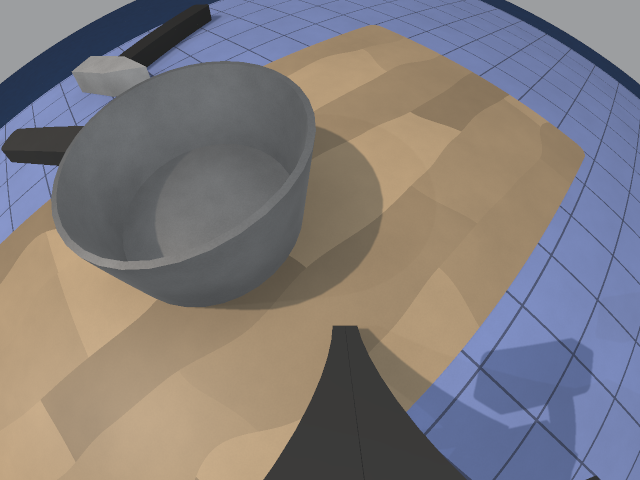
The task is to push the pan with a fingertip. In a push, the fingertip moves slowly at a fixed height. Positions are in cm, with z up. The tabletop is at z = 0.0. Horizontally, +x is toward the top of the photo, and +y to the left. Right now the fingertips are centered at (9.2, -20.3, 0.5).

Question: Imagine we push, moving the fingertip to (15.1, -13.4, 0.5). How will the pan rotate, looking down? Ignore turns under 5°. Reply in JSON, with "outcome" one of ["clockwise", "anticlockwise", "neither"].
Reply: {"outcome": "neither"}
